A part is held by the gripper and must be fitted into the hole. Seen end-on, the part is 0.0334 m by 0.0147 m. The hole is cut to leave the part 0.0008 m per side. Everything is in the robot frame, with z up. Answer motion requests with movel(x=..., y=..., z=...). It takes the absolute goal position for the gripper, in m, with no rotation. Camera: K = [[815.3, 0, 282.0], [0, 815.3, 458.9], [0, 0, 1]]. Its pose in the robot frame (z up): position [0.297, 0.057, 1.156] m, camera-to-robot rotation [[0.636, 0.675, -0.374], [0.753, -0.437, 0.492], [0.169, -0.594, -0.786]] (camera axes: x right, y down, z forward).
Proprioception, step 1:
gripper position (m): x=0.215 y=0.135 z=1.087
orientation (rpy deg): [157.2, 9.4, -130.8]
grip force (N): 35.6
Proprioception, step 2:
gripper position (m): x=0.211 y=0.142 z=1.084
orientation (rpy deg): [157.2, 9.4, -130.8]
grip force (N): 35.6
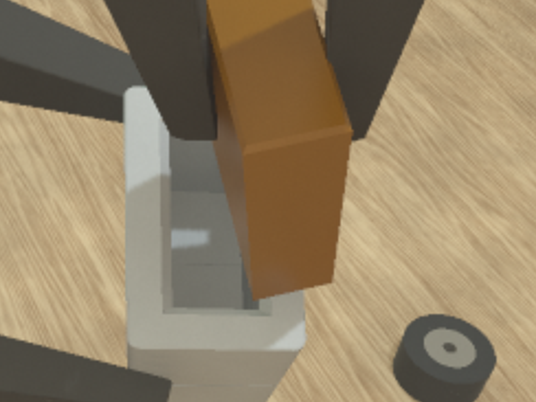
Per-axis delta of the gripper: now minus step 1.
x=-0.004 y=0.007 z=-0.003
